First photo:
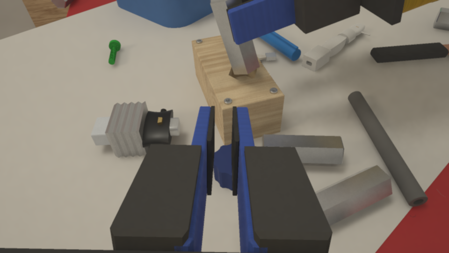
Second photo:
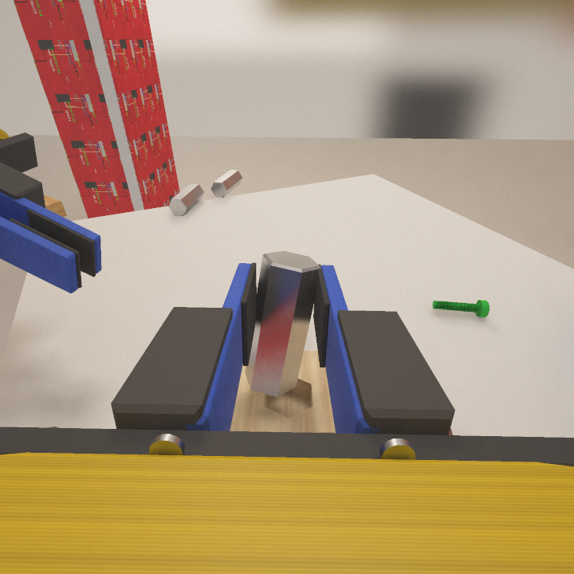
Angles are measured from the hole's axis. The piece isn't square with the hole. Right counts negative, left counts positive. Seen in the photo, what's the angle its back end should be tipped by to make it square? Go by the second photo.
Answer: 10°
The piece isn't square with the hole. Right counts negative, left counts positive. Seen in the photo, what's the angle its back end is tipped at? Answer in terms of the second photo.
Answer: -10°
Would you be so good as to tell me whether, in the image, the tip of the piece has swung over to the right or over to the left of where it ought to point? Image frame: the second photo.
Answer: It has swung 10° over to the left.
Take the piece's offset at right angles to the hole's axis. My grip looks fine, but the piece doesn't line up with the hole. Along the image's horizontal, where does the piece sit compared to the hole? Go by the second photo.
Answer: To the left of it.
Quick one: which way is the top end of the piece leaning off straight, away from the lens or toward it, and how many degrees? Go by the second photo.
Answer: Away from the lens, 13°
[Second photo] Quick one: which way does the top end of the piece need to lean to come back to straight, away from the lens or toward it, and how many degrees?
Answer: Toward the lens, 13°
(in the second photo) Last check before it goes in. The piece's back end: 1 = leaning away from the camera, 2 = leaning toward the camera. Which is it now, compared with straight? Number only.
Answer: 1
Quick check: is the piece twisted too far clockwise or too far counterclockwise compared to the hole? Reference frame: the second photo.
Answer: counterclockwise
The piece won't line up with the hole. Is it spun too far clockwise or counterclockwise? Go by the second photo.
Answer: It's spun 17° too far counterclockwise.
